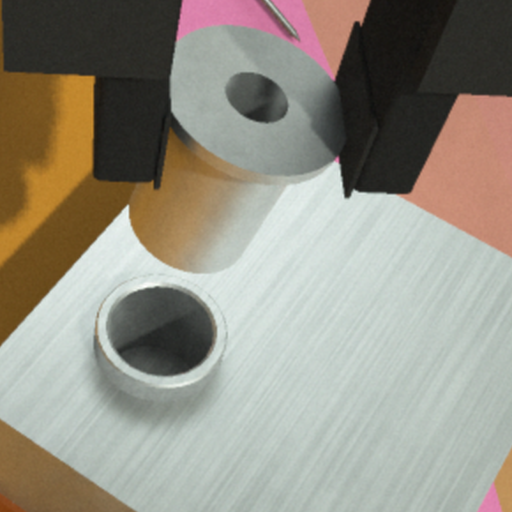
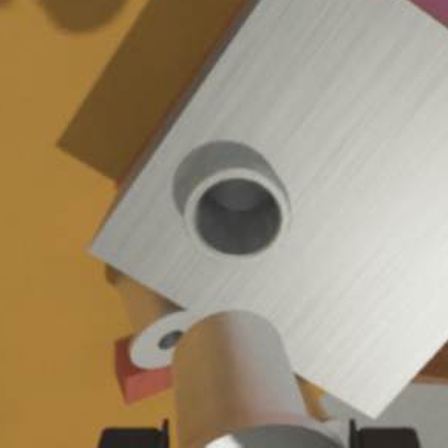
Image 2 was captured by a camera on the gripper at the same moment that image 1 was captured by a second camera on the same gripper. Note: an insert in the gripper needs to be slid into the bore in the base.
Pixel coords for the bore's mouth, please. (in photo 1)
(161, 328)
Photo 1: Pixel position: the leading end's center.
(189, 220)
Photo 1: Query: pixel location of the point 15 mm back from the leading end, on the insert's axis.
(222, 160)
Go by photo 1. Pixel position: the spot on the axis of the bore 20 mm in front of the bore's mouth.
(173, 268)
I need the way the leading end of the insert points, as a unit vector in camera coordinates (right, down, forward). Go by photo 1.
[-0.26, 0.51, 0.82]
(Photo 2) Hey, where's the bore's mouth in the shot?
(237, 219)
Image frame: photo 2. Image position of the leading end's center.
(228, 359)
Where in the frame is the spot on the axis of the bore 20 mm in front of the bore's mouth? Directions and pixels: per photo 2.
(233, 266)
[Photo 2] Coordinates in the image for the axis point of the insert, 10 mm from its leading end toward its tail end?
(237, 402)
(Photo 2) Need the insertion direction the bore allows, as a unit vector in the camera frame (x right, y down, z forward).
[0.00, -0.27, 0.96]
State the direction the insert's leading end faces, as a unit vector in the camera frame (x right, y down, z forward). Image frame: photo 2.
[-0.20, -0.27, 0.94]
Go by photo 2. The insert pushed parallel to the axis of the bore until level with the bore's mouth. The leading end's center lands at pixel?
(236, 239)
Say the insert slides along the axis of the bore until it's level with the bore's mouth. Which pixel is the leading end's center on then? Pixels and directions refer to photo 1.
(161, 351)
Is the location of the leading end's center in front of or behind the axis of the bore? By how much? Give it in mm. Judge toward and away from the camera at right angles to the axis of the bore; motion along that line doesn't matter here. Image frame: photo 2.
5 mm behind
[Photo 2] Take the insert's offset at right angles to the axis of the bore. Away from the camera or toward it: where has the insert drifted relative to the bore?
Away from it
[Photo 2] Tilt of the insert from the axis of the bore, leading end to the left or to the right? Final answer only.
left
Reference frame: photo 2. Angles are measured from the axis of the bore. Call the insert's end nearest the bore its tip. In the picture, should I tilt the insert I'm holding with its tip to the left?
No
